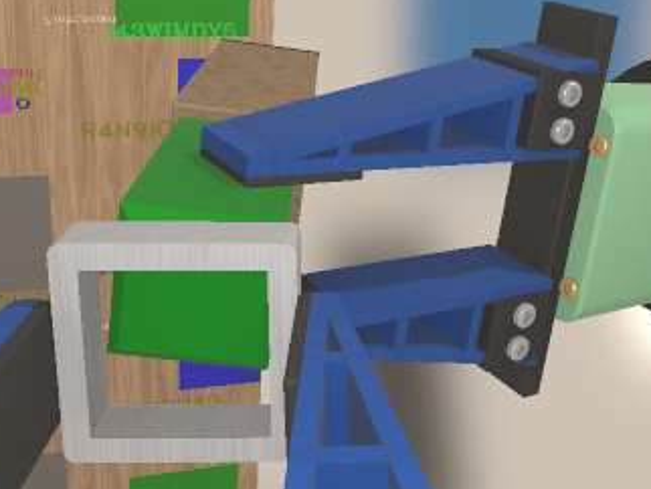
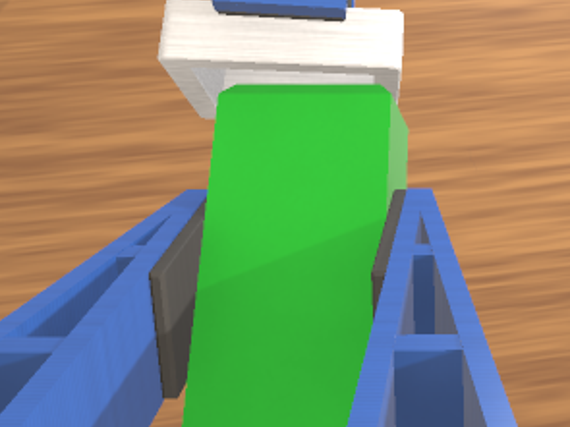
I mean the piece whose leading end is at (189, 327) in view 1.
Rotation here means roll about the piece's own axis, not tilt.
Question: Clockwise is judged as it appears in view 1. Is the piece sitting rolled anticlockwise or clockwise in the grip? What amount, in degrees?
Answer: clockwise, 1°

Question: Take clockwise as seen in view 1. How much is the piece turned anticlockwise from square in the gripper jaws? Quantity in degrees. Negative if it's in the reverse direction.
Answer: -1
